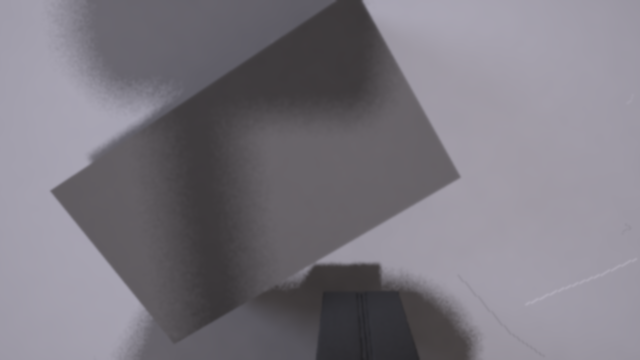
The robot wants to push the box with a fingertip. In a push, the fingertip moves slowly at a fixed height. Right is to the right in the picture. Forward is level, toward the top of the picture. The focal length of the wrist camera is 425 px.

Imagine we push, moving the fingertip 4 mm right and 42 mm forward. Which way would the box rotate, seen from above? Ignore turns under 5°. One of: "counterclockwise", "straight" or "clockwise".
counterclockwise
